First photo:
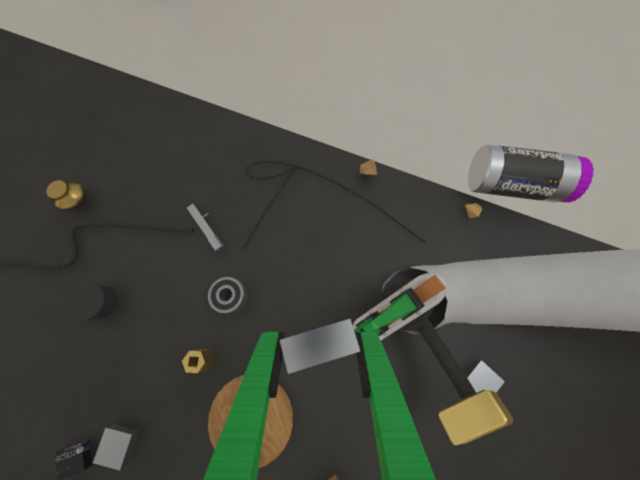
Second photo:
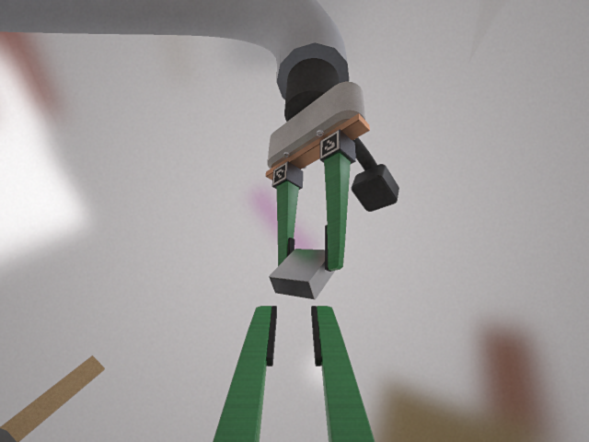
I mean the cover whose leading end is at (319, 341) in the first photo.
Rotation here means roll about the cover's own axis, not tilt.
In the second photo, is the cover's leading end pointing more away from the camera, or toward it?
Toward
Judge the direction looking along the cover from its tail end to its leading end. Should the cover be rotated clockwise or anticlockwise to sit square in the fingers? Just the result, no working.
Clockwise
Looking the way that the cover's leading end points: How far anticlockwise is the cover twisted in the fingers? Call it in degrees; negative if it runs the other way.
16
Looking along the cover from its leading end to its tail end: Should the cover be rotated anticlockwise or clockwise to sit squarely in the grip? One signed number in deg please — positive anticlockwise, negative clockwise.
16
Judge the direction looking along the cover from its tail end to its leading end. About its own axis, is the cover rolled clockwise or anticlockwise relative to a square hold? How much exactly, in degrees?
Anticlockwise, 16°
